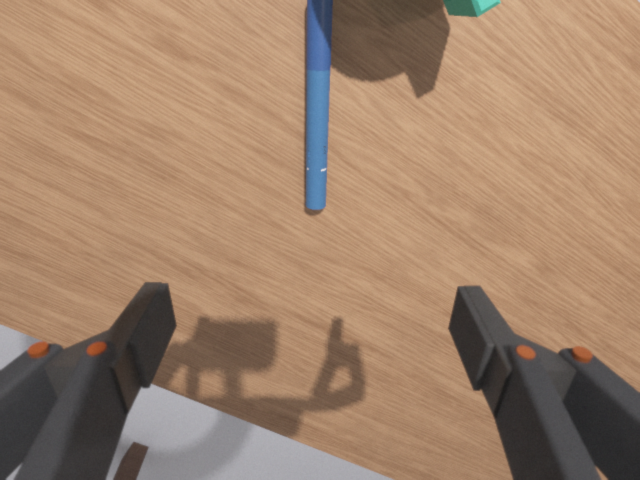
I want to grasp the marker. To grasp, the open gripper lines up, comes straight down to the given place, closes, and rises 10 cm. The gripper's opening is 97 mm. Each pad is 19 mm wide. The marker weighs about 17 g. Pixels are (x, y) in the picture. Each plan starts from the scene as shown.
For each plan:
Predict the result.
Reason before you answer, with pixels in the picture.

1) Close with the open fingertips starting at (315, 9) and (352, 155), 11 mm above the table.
Way in: a finger hits the marker at (319, 4).
Answer: A finger hits the marker on the way in.

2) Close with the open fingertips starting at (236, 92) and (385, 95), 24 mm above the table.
Way in: clear.
Between the pads: nothing. They close 8 mm short of it.
Answer: The fingers miss it, and close on air.

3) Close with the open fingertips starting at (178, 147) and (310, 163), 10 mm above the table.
Way in: a finger hits the marker at (316, 154).
Answer: A finger hits the marker on the way in.

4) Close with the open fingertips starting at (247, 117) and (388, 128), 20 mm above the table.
Way in: clear.
Between the pads: nothing. They close 4 mm short of it.
Answer: The fingers miss it, and close on air.
